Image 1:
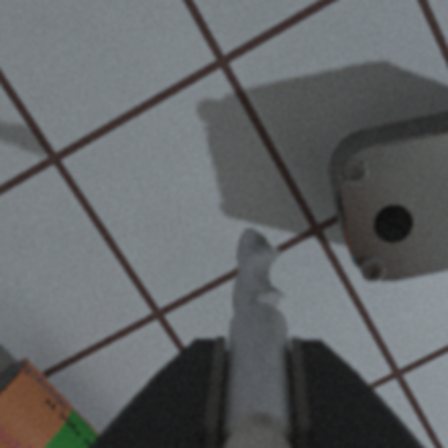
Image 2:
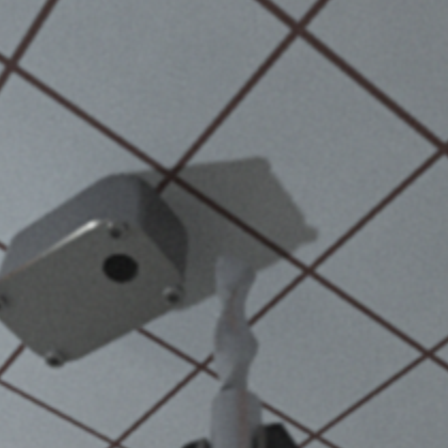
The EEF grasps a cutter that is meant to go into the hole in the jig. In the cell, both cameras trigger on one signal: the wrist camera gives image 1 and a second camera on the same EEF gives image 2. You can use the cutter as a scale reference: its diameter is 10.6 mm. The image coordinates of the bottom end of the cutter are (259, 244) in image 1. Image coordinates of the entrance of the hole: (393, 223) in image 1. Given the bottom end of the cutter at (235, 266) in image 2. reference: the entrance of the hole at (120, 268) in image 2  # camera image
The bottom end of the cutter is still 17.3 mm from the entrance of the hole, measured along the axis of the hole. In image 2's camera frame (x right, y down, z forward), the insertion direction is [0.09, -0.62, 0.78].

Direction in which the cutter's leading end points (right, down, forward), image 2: [0.08, -0.62, 0.78]
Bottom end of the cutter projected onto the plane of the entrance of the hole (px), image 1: (259, 225)
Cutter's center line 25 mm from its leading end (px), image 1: (258, 280)

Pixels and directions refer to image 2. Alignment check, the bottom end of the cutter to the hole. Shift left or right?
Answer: Left

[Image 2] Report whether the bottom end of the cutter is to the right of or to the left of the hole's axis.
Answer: Right

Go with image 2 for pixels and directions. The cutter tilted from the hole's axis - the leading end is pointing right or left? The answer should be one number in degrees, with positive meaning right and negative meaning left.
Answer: 0
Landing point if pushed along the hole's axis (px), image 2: (235, 229)
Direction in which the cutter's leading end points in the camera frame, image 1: [-0.03, -0.33, 0.94]
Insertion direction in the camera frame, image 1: [-0.03, -0.33, 0.94]

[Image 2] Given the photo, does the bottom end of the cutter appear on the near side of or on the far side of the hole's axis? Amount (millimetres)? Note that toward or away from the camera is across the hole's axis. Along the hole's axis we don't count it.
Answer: 17 mm to the near side

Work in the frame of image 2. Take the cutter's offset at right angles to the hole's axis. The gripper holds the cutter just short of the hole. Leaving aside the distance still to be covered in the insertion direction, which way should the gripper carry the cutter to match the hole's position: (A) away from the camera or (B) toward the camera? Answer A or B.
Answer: A
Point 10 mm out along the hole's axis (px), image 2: (116, 289)
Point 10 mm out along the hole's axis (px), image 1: (400, 234)
